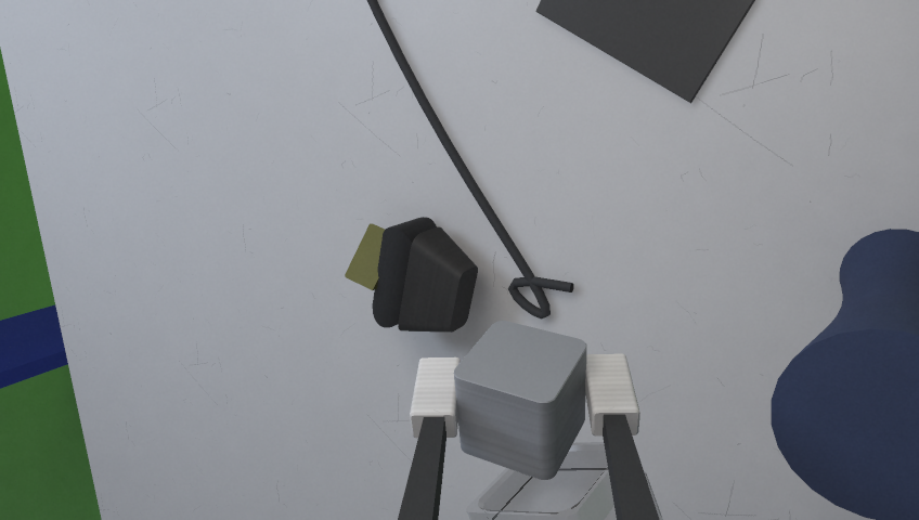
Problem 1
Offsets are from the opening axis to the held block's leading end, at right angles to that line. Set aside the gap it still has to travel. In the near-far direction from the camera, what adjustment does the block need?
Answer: Move it nearer the camera.
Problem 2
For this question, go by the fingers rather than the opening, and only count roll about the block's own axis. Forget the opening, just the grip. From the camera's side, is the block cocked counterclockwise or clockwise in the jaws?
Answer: clockwise
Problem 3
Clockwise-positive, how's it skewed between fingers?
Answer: +25°
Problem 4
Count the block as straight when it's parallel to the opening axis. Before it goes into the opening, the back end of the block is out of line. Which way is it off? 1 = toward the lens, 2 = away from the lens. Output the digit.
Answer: 1
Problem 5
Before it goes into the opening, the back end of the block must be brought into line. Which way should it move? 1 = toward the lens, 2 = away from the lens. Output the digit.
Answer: 2
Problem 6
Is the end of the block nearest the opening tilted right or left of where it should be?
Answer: left
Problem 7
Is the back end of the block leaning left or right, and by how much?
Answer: Right, 14°
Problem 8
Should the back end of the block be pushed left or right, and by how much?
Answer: Left, 14°
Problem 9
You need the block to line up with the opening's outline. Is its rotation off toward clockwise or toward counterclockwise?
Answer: It's off toward counterclockwise.
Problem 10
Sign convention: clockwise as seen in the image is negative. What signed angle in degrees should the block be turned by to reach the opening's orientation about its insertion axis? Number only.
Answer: -5
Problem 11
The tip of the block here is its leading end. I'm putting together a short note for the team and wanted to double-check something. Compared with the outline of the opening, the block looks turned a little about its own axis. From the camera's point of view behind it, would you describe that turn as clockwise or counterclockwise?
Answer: Counterclockwise
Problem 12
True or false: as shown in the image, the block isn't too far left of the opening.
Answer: False
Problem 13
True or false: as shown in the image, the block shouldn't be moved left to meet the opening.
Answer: True
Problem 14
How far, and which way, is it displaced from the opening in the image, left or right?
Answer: 1.9 mm left
